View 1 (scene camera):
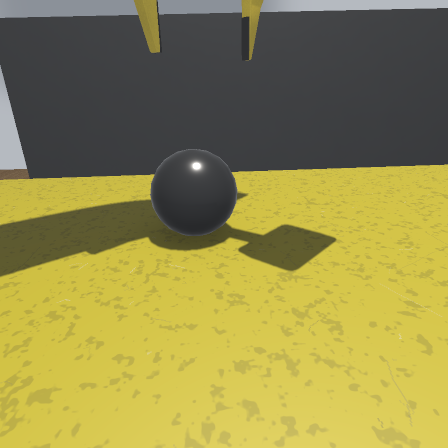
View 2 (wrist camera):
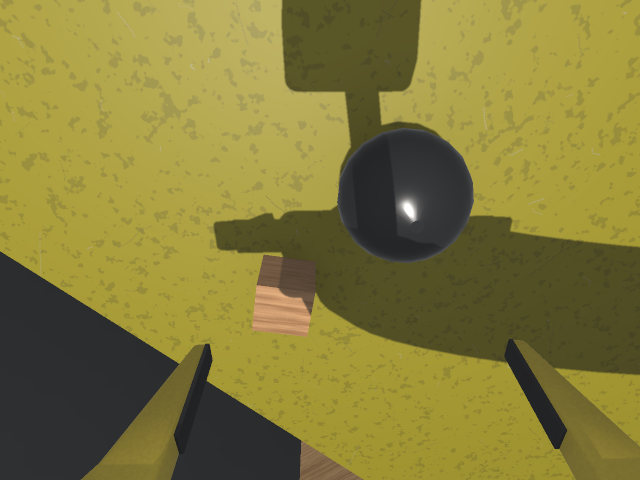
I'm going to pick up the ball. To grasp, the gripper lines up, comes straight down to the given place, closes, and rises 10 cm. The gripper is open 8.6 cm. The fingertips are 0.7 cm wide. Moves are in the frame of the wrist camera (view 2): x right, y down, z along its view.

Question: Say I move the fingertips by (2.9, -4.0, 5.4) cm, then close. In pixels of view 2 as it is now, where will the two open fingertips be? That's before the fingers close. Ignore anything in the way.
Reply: (312, 222) and (515, 219)

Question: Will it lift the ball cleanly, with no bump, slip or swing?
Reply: No.

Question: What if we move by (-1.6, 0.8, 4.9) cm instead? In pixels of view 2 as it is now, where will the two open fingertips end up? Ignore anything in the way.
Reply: (204, 338) and (412, 336)

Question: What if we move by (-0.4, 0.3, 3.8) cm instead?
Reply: (226, 332) and (448, 329)

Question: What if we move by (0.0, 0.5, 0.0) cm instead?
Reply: (211, 370) and (505, 366)

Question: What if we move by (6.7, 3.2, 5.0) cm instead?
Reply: (405, 394) and (612, 392)

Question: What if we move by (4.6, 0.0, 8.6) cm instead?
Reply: (348, 303) and (519, 301)

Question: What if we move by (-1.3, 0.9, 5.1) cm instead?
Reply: (212, 338) and (417, 335)

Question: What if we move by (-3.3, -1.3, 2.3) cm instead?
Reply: (133, 297) and (379, 293)

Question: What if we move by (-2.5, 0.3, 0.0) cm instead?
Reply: (126, 362) and (420, 358)
